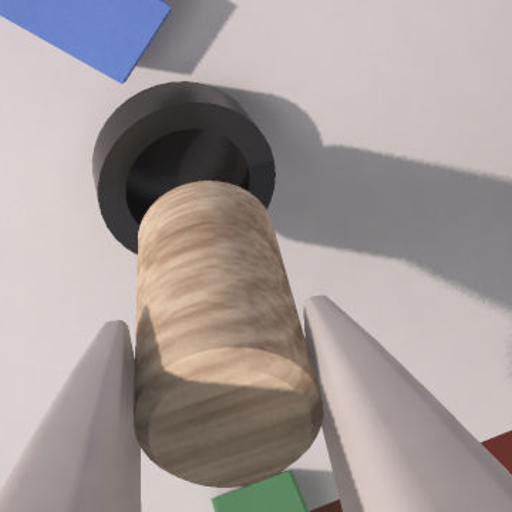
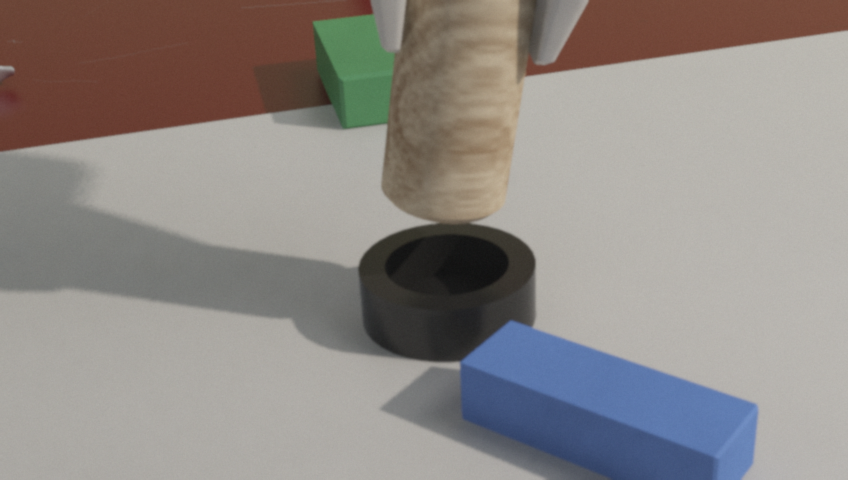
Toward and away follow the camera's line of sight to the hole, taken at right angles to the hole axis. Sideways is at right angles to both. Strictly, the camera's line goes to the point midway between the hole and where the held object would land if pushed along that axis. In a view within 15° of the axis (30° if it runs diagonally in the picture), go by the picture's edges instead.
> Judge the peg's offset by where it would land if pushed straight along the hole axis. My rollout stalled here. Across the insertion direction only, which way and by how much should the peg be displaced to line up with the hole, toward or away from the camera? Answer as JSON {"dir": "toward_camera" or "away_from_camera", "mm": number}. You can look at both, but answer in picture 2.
{"dir": "toward_camera", "mm": 3.7}
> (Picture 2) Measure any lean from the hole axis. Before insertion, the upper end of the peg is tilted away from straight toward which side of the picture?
Right
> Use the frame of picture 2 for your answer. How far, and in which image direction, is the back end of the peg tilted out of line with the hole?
9° to the right
